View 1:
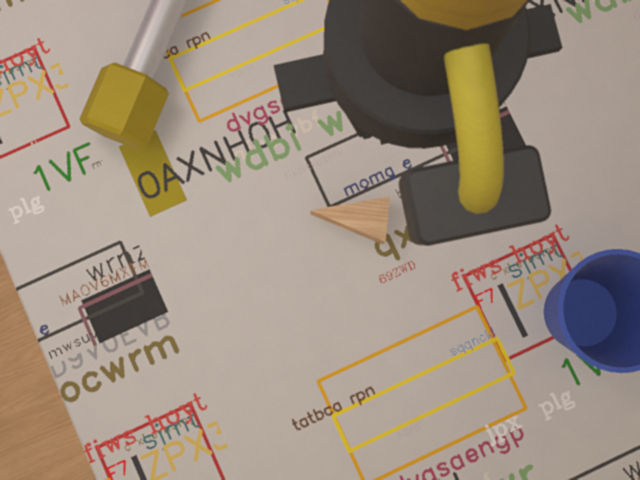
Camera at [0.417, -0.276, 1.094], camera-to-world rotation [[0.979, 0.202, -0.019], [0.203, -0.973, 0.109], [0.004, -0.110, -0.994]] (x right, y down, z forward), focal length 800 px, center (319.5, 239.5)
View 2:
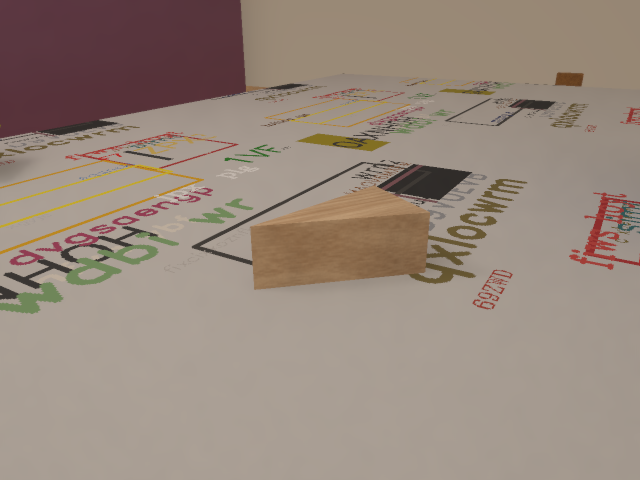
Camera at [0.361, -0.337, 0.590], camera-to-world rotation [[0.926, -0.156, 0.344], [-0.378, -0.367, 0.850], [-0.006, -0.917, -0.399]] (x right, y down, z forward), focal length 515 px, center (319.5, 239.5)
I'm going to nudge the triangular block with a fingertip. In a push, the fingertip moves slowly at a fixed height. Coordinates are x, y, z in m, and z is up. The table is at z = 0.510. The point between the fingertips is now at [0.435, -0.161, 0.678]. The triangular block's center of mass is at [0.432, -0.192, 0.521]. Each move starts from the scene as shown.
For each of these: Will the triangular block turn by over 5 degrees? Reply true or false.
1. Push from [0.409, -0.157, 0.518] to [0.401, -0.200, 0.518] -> true
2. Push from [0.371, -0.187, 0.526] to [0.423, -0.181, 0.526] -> false
